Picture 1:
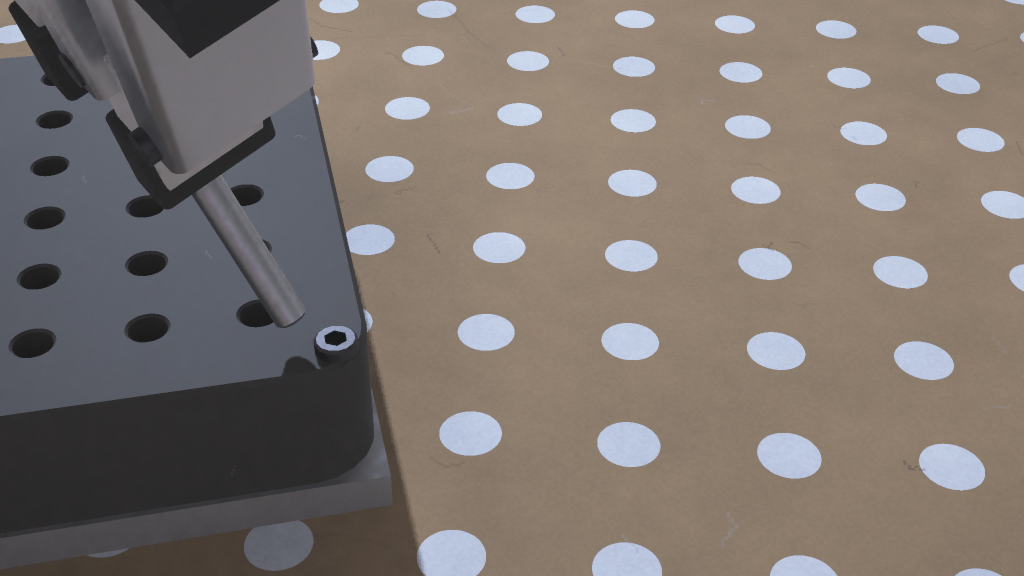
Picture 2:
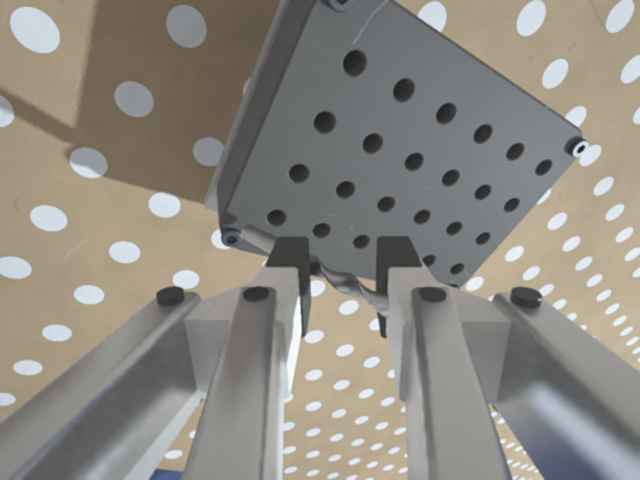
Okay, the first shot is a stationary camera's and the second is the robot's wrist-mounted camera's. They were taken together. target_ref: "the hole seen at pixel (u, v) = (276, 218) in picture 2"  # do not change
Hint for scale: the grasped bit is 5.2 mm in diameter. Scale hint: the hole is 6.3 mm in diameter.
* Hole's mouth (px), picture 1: [258, 313]
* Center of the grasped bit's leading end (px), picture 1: [292, 320]
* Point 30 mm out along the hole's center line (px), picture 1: [236, 155]
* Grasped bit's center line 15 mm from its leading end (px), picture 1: [241, 240]
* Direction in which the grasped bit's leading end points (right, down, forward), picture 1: [0.45, 0.81, 0.37]
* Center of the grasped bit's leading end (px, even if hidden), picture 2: [247, 231]
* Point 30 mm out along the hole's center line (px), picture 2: [293, 280]
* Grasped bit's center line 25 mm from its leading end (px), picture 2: [295, 256]
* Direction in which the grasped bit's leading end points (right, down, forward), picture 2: [-0.66, -0.29, 0.70]
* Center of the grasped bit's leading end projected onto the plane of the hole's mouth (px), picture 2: [246, 223]
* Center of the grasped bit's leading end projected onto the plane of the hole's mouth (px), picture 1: [295, 341]
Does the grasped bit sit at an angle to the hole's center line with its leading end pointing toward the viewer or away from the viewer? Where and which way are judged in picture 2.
Away
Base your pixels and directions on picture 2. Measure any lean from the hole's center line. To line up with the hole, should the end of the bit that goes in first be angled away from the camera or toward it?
toward
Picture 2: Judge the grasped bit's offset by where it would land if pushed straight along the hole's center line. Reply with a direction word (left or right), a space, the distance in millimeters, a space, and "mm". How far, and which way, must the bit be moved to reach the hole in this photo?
right 9.9 mm
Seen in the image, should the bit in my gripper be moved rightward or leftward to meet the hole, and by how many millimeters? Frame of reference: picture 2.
Rightward, 9.9 mm
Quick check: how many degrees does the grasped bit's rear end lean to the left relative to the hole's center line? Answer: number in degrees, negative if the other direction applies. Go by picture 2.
-28
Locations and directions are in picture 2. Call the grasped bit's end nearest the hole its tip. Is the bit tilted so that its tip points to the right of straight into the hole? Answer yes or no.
no
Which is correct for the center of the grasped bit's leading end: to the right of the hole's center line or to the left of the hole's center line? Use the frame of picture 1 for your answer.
Right
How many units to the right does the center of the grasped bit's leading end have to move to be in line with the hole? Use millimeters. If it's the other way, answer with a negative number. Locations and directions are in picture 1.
-5.1
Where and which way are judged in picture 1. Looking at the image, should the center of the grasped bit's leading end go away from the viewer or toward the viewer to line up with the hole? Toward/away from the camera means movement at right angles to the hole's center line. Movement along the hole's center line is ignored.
Away
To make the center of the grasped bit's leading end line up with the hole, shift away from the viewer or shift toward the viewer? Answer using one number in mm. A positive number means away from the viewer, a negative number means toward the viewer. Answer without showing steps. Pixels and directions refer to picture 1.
8.4
